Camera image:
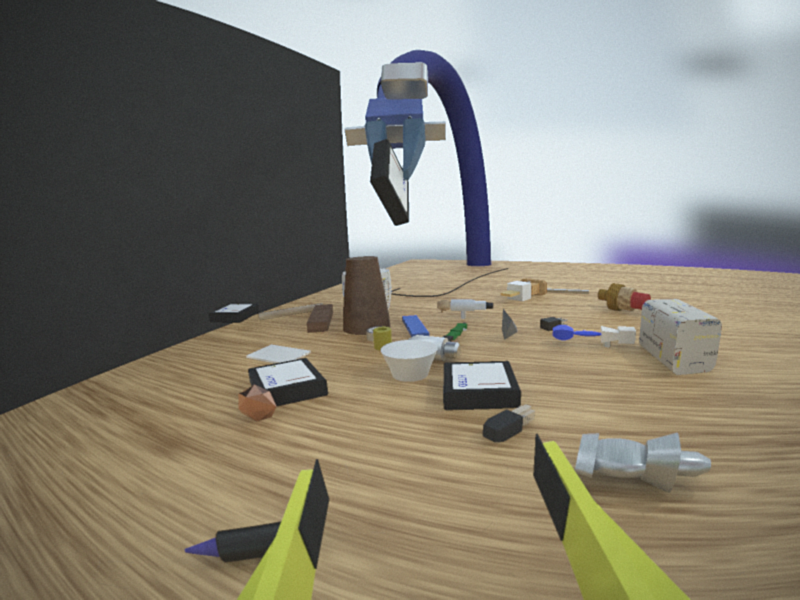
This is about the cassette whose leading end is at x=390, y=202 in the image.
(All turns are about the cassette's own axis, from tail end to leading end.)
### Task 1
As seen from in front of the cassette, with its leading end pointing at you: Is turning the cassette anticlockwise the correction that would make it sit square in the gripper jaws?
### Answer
no

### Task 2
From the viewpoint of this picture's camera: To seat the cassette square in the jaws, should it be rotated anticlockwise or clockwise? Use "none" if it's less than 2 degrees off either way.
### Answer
clockwise

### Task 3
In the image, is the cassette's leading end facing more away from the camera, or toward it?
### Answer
toward

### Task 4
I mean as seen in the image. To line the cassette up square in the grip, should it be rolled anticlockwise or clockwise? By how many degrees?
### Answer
clockwise, 17 degrees
